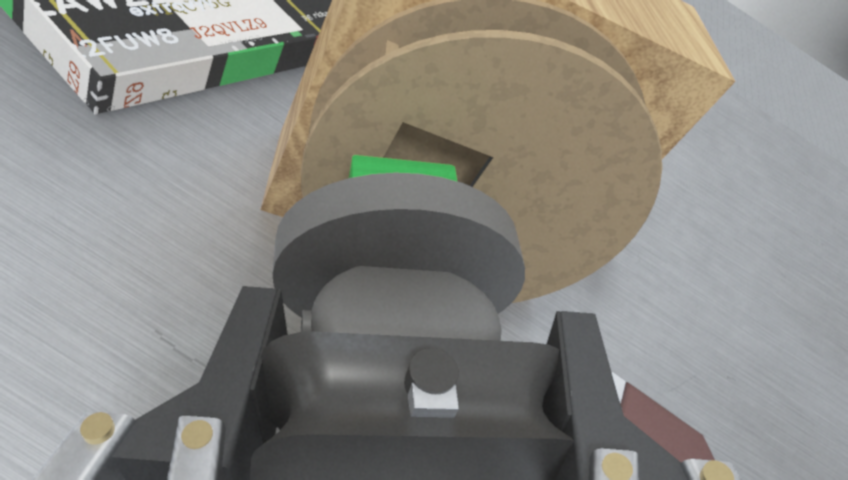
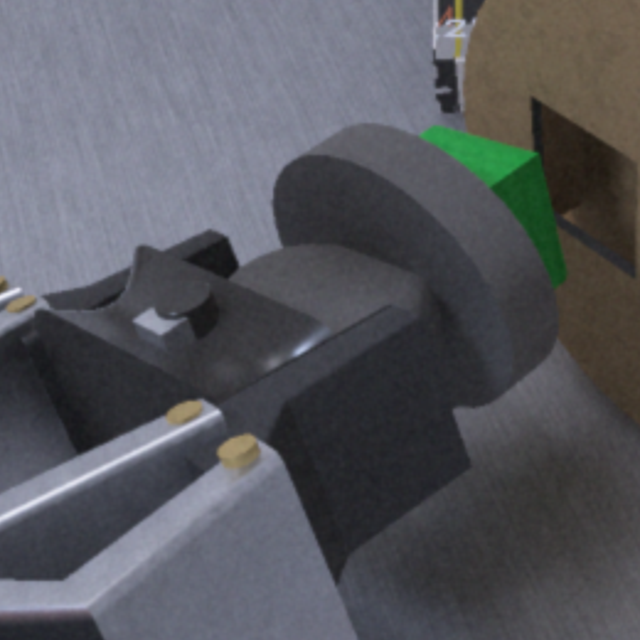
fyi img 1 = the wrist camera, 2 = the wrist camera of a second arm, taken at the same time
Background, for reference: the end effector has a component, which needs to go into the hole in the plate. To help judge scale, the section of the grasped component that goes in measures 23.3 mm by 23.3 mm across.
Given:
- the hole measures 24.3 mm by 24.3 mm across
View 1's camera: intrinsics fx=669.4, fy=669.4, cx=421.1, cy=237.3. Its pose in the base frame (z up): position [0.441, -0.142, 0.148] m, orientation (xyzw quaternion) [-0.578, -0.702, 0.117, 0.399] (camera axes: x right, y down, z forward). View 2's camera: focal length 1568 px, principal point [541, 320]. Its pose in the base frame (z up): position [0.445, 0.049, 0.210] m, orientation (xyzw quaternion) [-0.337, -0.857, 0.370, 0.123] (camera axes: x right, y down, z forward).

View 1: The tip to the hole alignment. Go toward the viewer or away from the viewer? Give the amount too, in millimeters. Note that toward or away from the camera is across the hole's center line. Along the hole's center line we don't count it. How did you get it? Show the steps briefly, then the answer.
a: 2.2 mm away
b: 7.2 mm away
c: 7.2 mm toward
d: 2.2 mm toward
View 1: tip at [394, 194], hole at [427, 175]
View 2: tip at [504, 199], hole at [583, 188]
Let g be the gap along the axis, d the offset away from view 1's camera, and s the offset to the right in view 1
s ≈ -7.7 mm
In view 1 it looks 4.8 mm out along the axis: 0.65 g + 0.76 d + 0.03 s = 4.8
In view 2 it looks -5.2 mm across the axis (down is positive): 0.91 d + 0.42 s = -5.2
Solving: g = 10.3 mm, d = -2.2 mm
Answer: a
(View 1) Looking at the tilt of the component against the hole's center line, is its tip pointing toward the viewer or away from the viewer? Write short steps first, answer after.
If it were straight, the component would be seen about 42° from end-on
It's seen about 45° from end-on
Its back end leans 45 - 42 = 3° away from the viewer, so its tip points toward the viewer
Answer: toward
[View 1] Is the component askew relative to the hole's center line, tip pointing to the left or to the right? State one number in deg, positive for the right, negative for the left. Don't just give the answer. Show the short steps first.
Tip at [394, 194]
50 mm back along its center line: [409, 382]
If it were straight, that would be at [383, 377]
The difference has a component of 25.5 px to the right
At about 5.37 px/mm, that's 25.5 / 5.37 = 4.7 mm
Its back end leans asin(4.7 / 50) = 5° that way, so its tip points to the left
Answer: -5
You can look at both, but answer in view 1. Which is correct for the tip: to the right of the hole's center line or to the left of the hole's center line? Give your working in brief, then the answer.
Tip at [394, 194], hole at [427, 175]
Gap along the axis ≈ 10.1 mm
Pushed straight in, it lands at [396, 167]
Its miss has a component of 30.9 px to the left
Scale that way ≈ 4.02 px/mm
Offset = 30.9 / 4.02 = 7.7 mm
Answer: left
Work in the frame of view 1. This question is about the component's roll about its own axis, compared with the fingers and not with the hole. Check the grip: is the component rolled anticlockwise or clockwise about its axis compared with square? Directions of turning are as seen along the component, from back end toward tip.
clockwise
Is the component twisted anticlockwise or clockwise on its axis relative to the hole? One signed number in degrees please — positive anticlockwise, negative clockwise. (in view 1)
13
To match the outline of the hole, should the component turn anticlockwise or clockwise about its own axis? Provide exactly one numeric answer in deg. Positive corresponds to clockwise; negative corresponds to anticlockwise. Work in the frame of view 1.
13
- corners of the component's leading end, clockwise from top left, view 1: [354, 154], [451, 164], [430, 230], [342, 222]
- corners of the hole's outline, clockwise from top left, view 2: [530, 94], [637, 162], [636, 280], [536, 211]
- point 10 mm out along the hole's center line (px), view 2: [537, 216]
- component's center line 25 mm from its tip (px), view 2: [392, 279]
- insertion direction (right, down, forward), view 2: [0.74, -0.49, 0.46]
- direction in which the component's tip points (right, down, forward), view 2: [0.67, -0.53, 0.52]
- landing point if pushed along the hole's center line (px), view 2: [550, 171]
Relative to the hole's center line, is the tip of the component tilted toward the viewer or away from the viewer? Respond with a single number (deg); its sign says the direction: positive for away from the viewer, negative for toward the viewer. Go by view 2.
4
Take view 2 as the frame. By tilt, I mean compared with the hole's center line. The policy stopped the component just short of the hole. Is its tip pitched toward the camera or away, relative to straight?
Its tip is pitched away from the camera.
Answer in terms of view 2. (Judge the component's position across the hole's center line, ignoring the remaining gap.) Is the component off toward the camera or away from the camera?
away from the camera
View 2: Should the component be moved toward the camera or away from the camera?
toward the camera
